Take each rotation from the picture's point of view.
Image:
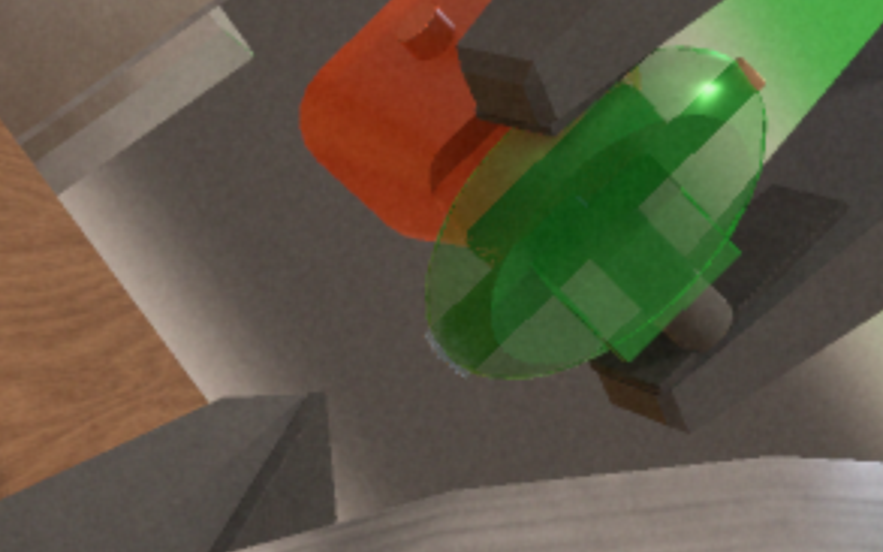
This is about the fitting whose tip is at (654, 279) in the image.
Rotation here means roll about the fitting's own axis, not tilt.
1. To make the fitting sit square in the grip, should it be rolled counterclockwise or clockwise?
Clockwise
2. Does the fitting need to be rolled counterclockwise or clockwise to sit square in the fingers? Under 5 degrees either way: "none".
Clockwise
